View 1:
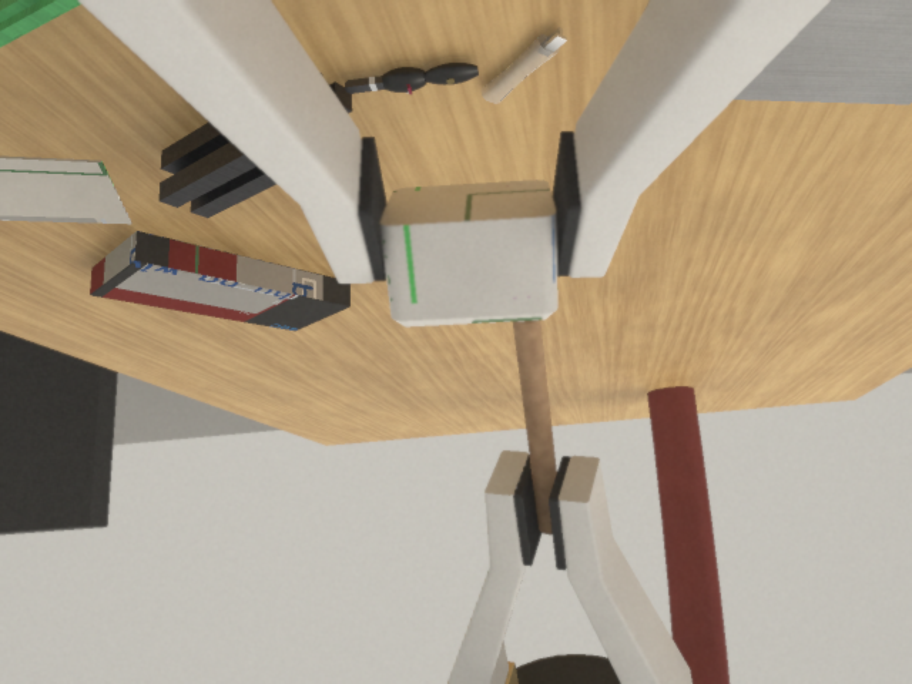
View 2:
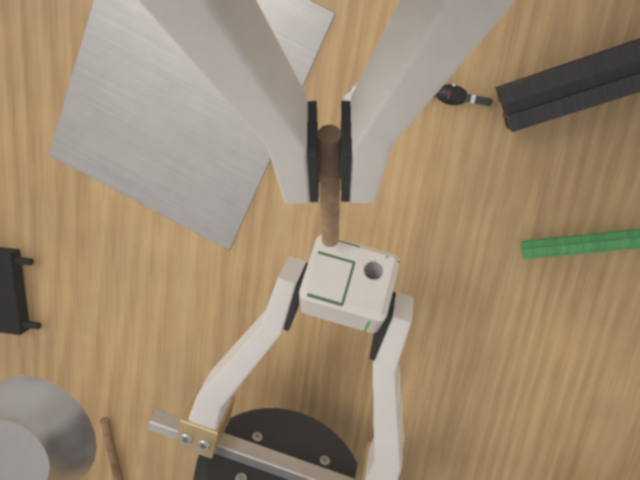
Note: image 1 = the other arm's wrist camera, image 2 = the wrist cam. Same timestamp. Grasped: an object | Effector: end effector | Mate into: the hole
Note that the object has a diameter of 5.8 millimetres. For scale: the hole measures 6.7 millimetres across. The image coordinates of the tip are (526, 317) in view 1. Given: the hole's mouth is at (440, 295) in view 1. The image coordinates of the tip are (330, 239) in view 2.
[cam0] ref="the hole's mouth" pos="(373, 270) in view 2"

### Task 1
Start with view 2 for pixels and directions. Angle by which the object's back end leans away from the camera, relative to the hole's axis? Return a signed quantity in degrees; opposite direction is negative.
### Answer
3
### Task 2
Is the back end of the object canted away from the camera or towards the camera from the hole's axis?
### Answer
Away
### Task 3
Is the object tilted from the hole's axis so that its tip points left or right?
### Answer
Right
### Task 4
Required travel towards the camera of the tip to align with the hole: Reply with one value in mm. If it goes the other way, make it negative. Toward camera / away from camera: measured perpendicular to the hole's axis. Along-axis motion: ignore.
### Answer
4.0
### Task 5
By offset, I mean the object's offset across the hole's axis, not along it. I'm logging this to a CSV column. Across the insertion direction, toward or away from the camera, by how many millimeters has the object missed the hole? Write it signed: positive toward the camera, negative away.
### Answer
-4.0
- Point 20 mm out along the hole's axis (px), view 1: (448, 382)
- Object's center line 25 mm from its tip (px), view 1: (537, 416)
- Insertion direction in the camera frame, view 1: [-0.07, -0.90, -0.43]
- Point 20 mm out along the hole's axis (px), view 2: (382, 248)
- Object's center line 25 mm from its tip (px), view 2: (329, 201)
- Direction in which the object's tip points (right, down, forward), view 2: [0.01, 0.45, 0.89]
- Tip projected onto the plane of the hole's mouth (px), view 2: (329, 247)
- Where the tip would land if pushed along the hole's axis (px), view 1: (524, 284)
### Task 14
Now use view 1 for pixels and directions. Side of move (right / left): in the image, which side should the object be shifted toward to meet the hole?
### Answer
Left
